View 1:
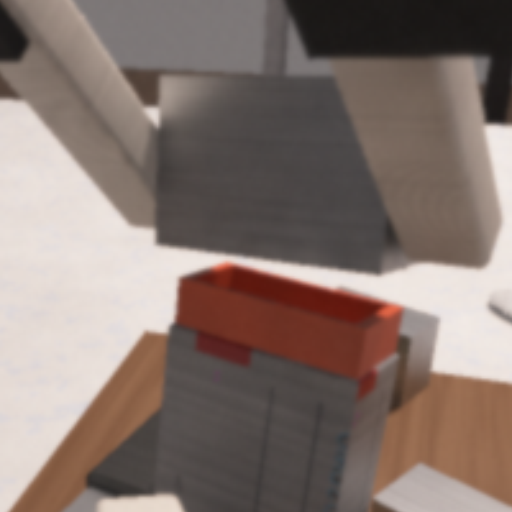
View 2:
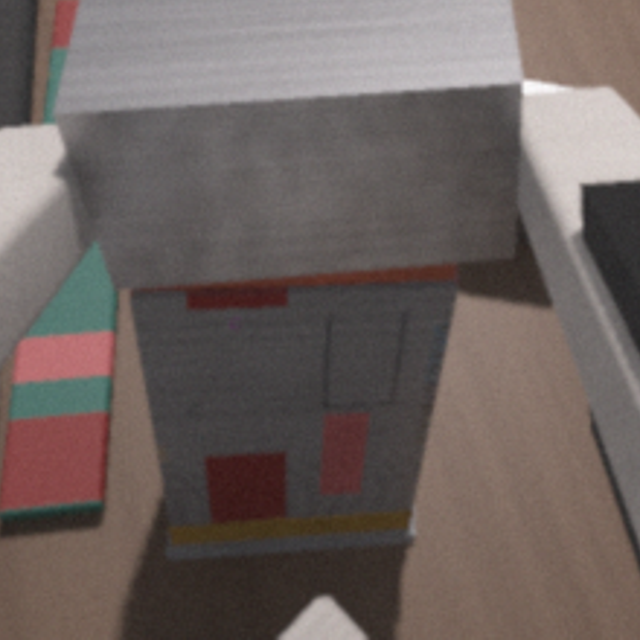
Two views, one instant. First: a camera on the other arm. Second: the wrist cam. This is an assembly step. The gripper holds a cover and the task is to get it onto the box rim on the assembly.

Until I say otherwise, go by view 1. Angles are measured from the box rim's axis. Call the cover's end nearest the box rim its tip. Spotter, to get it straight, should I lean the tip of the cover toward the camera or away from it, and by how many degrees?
Away from the camera, 6°
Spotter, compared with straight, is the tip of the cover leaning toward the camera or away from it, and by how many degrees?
Toward the camera, 6°
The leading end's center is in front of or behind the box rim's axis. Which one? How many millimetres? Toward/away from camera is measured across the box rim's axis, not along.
7.5 mm in front
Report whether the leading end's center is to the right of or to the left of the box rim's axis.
left
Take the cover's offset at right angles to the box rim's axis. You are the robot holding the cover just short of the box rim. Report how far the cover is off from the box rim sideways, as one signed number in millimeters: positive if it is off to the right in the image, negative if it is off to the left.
-1.1 mm
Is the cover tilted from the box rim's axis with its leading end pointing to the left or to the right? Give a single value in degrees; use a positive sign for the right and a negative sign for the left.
+4
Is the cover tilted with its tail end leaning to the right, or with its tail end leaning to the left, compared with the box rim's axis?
left
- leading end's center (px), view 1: (288, 254)
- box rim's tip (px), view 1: (289, 291)
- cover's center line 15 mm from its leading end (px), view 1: (295, 167)
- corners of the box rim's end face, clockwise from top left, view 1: (178, 276), (227, 261), (404, 306), (366, 329)
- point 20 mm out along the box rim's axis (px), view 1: (304, 185)
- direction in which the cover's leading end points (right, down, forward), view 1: [-0.04, 0.96, 0.26]
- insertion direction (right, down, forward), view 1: [-0.09, 0.93, 0.37]
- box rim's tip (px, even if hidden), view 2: (300, 180)
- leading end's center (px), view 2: (319, 190)
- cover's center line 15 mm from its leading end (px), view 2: (308, 105)
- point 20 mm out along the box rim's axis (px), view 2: (302, 81)
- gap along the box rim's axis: 9.0 mm
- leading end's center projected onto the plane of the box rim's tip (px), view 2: (317, 232)
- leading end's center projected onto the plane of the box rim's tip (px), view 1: (281, 302)
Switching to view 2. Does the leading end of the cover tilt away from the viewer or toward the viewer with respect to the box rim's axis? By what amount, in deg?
4° toward
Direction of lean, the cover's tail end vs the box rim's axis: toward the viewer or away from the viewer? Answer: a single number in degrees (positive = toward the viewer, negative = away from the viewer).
-4
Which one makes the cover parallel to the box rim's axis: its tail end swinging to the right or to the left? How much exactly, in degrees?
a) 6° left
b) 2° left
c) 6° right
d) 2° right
c
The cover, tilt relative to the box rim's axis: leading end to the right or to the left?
right
